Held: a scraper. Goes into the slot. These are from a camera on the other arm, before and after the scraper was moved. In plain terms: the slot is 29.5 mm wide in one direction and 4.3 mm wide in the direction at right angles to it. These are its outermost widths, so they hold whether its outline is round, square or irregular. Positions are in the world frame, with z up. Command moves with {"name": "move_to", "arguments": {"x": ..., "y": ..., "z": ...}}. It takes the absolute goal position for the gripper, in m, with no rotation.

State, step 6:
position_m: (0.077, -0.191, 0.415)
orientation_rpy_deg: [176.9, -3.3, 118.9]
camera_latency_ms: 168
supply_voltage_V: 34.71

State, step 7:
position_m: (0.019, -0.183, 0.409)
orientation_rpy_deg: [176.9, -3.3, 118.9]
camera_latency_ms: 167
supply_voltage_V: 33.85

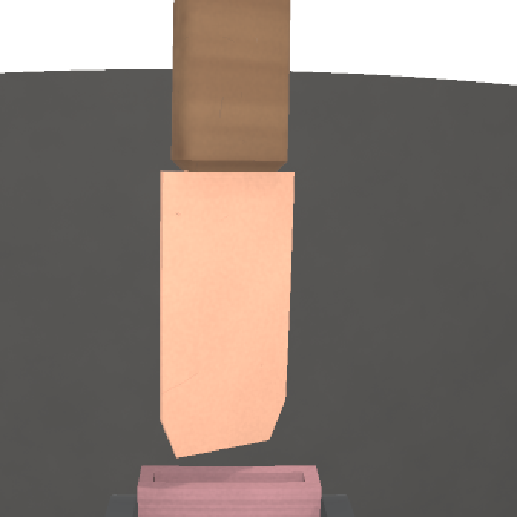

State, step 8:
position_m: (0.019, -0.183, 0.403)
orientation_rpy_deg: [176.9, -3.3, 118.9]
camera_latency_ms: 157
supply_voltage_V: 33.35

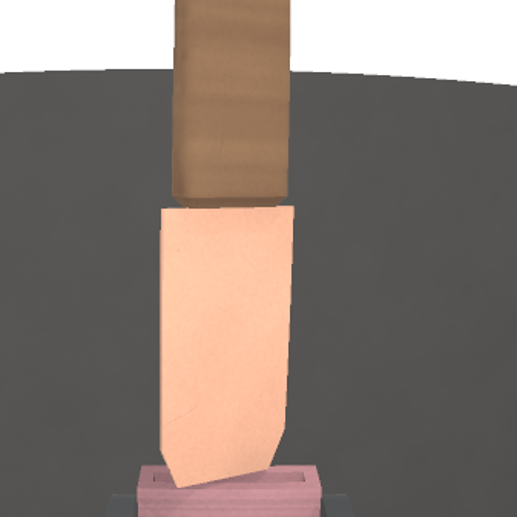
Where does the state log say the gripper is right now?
(0.019, -0.183, 0.403)
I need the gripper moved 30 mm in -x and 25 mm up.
{"name": "move_to", "arguments": {"x": -0.011, "y": -0.183, "z": 0.428}}
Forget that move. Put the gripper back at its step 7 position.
{"name": "move_to", "arguments": {"x": 0.019, "y": -0.183, "z": 0.409}}
